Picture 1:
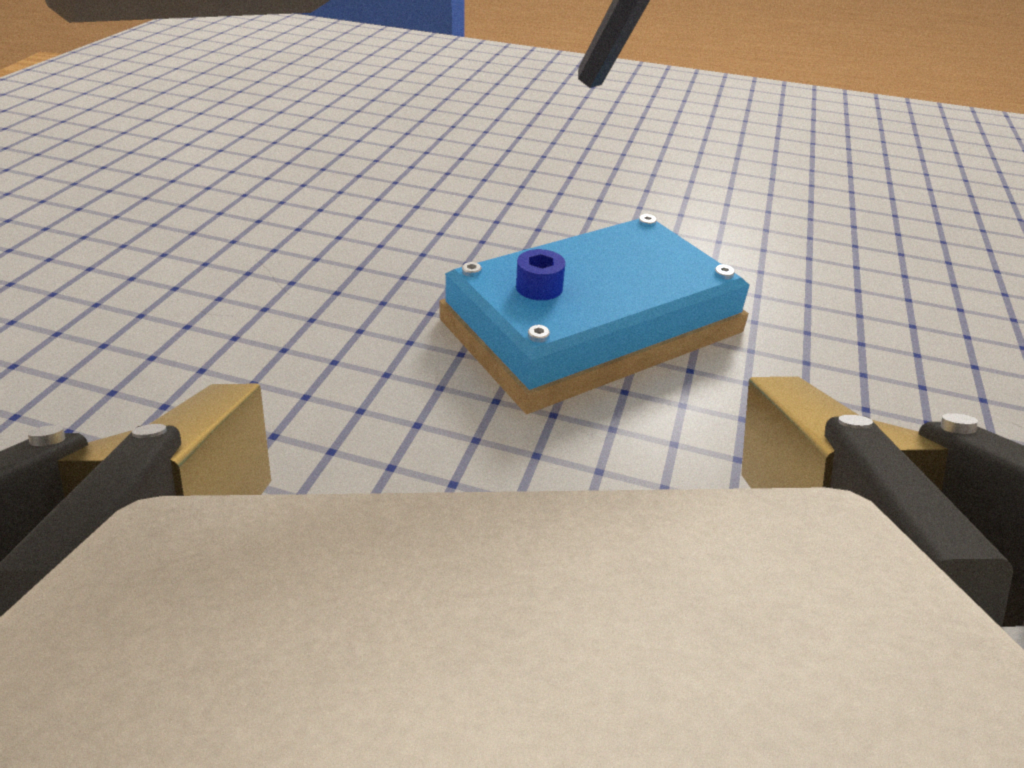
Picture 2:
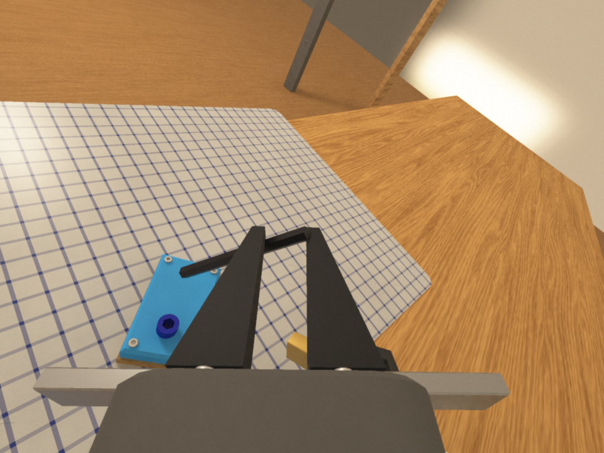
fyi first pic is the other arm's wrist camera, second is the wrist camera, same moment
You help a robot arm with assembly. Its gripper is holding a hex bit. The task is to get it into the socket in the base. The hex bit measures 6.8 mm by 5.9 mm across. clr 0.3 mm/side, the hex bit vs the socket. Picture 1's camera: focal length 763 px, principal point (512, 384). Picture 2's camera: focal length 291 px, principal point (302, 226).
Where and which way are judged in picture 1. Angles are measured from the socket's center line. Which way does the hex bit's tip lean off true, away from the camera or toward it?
Away
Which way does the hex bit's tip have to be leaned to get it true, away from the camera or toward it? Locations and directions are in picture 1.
Toward
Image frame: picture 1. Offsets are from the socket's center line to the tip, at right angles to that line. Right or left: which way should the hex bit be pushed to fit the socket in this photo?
It should be pushed to the left.
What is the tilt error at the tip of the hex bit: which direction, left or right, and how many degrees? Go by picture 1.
Left, 16°
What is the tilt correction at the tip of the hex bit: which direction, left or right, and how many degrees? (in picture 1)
Right, 16°
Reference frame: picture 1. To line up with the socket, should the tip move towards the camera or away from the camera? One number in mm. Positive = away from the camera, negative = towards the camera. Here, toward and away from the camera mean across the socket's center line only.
-5.9
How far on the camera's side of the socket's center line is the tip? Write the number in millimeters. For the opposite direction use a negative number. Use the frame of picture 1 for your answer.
-5.9
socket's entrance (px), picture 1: (541, 261)
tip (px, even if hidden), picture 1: (589, 77)
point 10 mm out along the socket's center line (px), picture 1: (543, 227)
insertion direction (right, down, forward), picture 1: [-0.04, 0.77, 0.64]
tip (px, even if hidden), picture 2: (183, 272)
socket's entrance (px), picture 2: (168, 323)
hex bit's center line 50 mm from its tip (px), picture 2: (254, 250)
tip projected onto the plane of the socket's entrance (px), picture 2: (173, 309)
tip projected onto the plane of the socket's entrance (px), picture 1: (571, 252)
